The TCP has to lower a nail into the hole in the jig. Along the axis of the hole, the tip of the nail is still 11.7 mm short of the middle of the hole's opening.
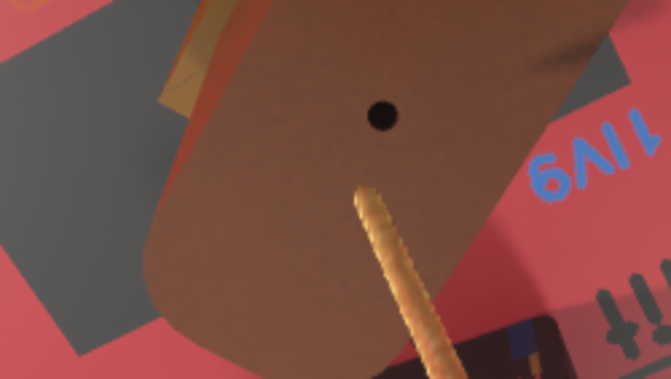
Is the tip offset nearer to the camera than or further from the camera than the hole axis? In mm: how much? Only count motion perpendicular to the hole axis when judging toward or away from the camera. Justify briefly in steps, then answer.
Tip at (360, 184), hole at (383, 116)
Gap along the axis ≈ 11.7 mm
Pushed straight in, it lands at (363, 129)
Its miss has a component of 13.7 px further from the camera
Scale that way ≈ 12.76 px/mm
Offset = 13.7 / 12.76 = 1.1 mm
Final answer: 1.1 mm further

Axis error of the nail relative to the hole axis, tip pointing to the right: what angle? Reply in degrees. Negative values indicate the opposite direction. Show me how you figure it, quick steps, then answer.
Tip at (360, 184)
20 mm back along its center line: (418, 310)
If it were straight, that would be at (354, 309)
The difference has a component of 63.6 px to the right
At about 17.42 px/mm, that's 63.6 / 17.42 = 3.7 mm
Its back end leans asin(3.7 / 20) = 11° that way, so its tip points to the left
Final answer: -11
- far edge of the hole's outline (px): (382, 131)
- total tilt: 11°
